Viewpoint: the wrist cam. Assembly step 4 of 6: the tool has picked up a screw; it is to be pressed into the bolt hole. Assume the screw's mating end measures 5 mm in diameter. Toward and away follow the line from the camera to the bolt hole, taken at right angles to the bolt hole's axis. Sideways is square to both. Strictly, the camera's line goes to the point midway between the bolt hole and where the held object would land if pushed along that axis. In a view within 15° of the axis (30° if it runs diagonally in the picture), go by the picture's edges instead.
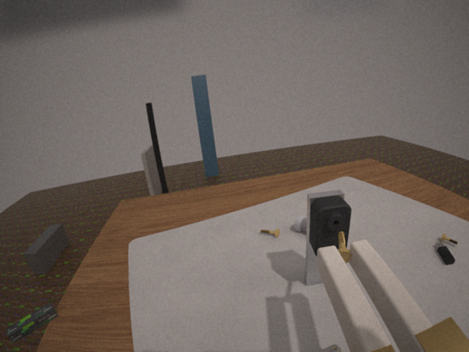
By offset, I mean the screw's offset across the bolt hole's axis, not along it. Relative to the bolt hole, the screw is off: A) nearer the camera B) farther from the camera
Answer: B
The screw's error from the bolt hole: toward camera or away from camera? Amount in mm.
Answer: Away from camera, 1.6 mm.
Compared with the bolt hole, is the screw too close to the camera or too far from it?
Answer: Too far
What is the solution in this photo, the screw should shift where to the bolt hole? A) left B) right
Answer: B
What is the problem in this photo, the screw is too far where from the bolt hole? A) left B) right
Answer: A
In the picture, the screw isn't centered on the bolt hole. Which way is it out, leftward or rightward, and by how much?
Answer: Leftward, 1.7 mm
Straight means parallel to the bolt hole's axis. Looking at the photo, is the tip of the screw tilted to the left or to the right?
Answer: To the right.
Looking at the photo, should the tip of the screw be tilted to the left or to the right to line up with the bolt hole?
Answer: To the left.
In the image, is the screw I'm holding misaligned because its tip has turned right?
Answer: Yes
